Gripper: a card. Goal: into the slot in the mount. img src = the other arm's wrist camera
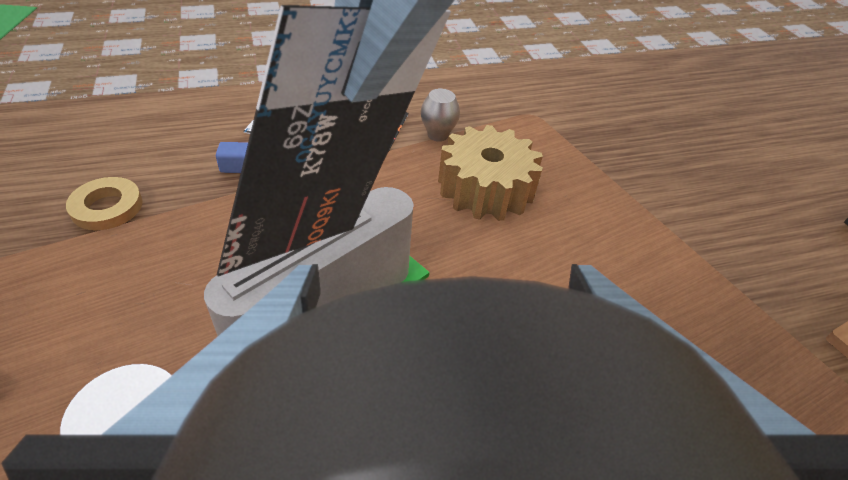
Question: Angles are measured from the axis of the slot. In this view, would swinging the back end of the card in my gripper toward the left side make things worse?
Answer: No

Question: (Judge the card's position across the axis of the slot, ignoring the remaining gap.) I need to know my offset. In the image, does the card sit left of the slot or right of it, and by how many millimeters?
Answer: Left of it, 3.4 mm

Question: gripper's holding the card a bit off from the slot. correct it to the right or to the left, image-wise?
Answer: to the right

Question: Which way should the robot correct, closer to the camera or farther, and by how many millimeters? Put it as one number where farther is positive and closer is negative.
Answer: +12.4 mm
